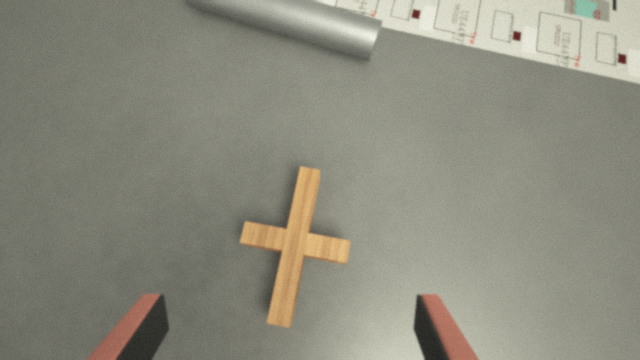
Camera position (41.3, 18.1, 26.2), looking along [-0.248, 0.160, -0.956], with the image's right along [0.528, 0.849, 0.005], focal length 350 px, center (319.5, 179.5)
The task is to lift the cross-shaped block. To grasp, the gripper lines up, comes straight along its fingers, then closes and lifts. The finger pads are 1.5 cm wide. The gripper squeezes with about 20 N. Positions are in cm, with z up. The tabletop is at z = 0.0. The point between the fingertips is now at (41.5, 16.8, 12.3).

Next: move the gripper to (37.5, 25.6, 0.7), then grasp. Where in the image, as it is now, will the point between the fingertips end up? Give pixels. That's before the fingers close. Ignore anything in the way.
(376, 188)

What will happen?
A finger hits the cross-shaped block on the way in.
